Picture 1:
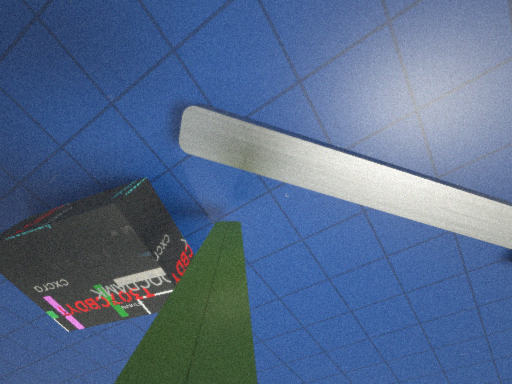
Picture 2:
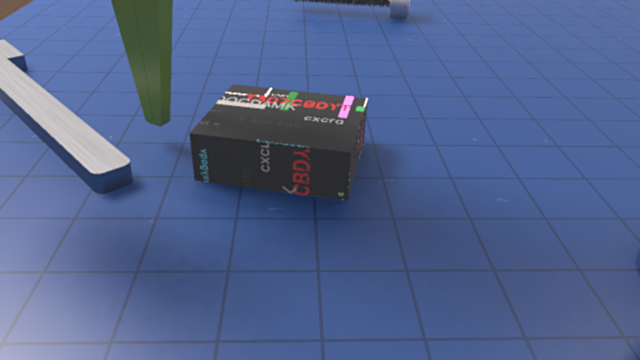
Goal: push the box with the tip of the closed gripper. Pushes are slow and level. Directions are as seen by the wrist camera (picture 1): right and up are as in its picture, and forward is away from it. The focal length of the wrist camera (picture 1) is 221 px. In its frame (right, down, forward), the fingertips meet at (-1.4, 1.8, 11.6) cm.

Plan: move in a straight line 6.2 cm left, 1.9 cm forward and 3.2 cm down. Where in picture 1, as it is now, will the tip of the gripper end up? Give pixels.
(130, 273)

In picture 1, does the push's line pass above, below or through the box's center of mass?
Below it

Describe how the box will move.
It slides, and turns clockwise by about 20° (seen from above).

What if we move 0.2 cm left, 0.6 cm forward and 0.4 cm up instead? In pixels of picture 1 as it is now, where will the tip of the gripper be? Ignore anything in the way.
(227, 217)
